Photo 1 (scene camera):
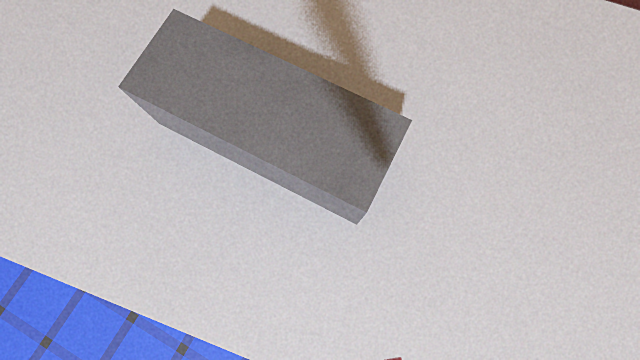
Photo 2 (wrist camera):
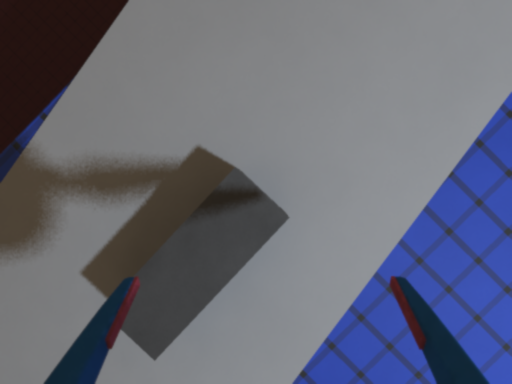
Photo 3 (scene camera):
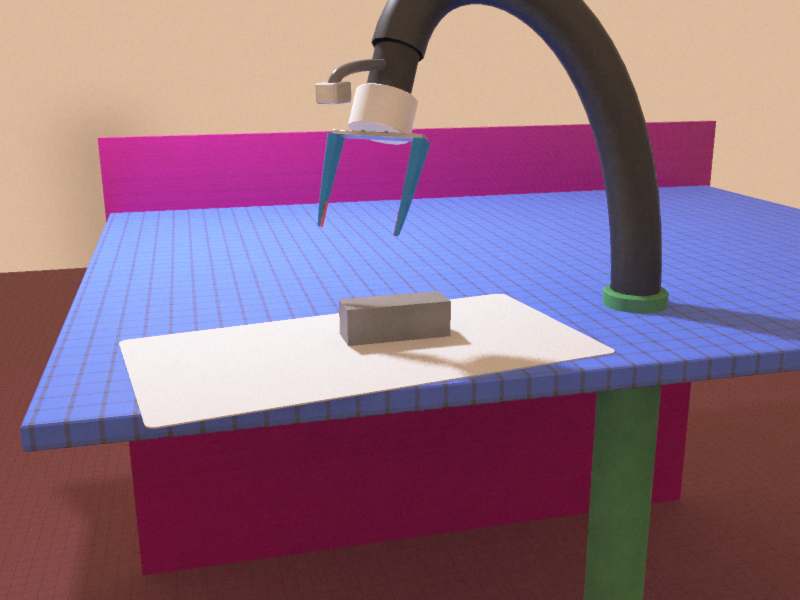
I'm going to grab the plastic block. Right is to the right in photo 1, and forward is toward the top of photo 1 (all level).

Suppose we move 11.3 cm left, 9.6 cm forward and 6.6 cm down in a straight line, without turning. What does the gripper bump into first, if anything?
Nothing
